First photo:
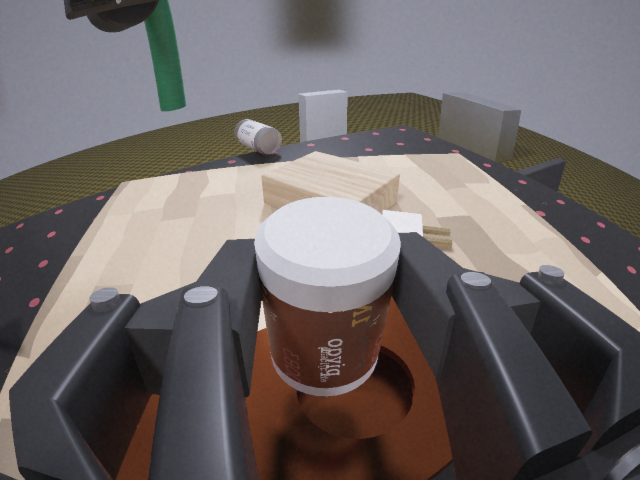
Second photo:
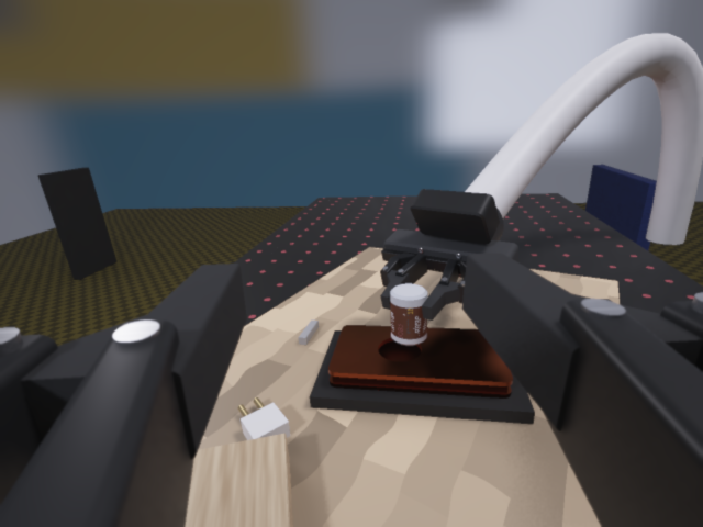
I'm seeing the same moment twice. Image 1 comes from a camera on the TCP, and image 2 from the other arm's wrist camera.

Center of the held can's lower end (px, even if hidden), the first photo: (324, 354)
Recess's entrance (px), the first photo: (356, 385)
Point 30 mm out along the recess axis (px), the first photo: (364, 317)
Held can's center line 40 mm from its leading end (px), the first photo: (327, 228)
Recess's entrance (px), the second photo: (399, 348)
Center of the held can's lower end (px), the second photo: (408, 337)
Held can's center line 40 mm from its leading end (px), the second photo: (408, 290)
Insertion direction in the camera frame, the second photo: [0.06, 0.93, 0.36]
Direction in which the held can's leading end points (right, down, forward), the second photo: [0.05, 0.94, 0.33]
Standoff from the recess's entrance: 14.9 mm
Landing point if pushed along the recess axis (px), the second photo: (408, 353)
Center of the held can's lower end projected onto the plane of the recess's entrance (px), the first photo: (324, 383)

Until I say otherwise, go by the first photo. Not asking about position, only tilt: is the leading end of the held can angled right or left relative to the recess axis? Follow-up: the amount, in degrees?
Left, 1°

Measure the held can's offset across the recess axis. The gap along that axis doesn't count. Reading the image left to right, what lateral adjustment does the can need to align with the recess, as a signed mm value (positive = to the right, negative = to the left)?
+9.4 mm

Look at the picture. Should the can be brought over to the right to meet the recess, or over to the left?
right

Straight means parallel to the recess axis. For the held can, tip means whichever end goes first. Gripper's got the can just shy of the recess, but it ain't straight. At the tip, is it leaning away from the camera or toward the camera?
Away
